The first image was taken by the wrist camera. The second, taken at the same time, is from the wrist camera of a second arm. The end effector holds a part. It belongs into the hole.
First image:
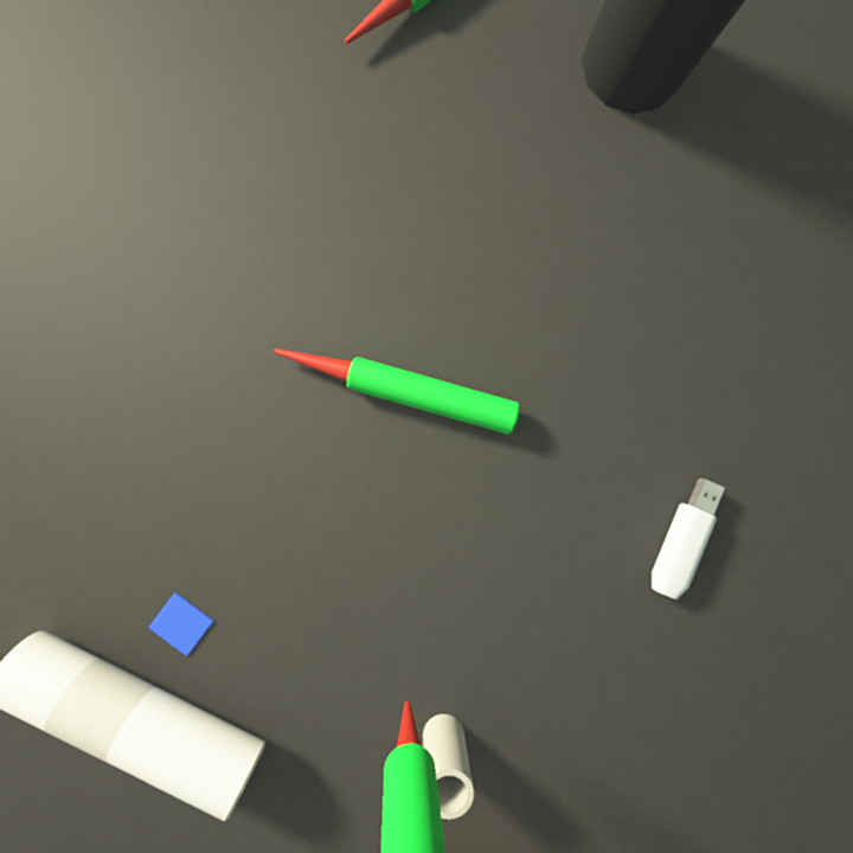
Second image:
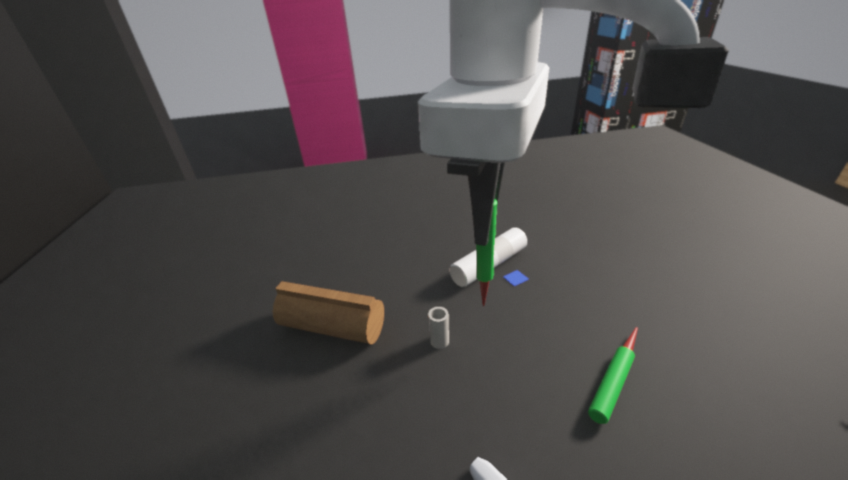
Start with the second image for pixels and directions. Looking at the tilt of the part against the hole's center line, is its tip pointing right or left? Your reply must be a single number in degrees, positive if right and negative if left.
1

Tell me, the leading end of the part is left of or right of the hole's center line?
Right

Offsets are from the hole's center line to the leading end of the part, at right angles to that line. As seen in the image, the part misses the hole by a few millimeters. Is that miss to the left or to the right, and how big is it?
To the right, 36.3 mm

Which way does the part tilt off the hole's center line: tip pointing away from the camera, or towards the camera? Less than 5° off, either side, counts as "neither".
neither
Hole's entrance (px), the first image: [449, 794]
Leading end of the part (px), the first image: [407, 703]
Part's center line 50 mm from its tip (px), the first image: [412, 824]
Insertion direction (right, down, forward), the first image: [-0.02, 0.03, 1.00]
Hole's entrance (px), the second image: [438, 313]
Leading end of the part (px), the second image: [483, 305]
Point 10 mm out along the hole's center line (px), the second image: [437, 305]
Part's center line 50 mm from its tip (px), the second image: [485, 257]
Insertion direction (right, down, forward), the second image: [0.07, 0.83, 0.56]
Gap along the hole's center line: 8.2 mm
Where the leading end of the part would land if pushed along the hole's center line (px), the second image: [483, 312]
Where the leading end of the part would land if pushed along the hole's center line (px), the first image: [408, 690]

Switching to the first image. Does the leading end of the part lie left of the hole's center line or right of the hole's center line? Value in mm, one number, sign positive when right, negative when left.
-12.1

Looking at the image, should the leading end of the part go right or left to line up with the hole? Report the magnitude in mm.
Right, 12.1 mm
